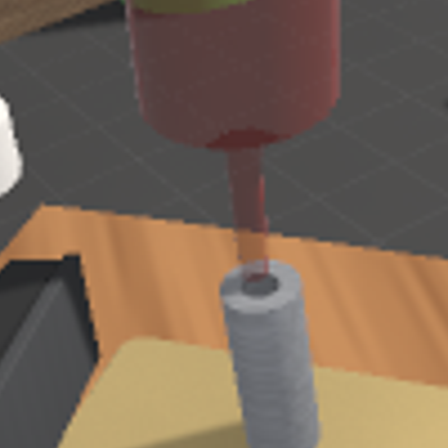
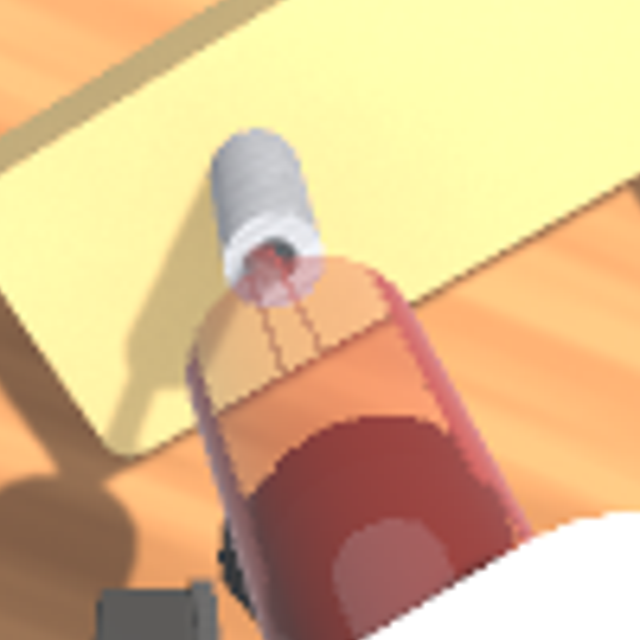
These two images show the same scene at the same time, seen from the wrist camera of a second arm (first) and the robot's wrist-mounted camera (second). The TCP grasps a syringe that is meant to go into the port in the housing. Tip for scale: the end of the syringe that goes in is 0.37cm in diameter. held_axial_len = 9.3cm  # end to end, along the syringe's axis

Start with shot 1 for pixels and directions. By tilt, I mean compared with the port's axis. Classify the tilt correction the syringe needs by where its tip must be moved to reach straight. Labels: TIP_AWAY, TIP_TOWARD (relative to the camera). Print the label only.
TIP_TOWARD

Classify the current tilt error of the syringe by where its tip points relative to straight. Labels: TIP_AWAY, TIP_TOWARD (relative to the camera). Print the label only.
TIP_AWAY

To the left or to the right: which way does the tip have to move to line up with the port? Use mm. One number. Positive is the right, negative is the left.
0.4

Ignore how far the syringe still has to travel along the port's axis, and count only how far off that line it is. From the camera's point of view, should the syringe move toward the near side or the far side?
Toward the near side.

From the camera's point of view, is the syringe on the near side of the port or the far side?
The far side.

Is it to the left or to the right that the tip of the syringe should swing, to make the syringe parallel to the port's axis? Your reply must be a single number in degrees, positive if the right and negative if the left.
2

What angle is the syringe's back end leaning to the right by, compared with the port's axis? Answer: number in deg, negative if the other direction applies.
2
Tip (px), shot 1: [254, 273]
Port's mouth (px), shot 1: [260, 285]
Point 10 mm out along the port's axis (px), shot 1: [249, 206]
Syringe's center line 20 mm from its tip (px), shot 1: [240, 113]
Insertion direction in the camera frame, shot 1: [-0.01, 0.74, 0.67]
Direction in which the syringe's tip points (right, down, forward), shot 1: [-0.06, 0.70, 0.71]
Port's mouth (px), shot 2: [274, 261]
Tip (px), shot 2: [260, 261]
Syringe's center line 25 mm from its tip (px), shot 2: [311, 382]
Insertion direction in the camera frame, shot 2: [0.00, -0.53, 0.85]
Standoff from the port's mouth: 0.8 mm
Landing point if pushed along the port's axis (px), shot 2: [259, 258]
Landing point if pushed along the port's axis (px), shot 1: [255, 279]

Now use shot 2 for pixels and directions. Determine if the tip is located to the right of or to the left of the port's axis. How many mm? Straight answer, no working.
1.1 mm left
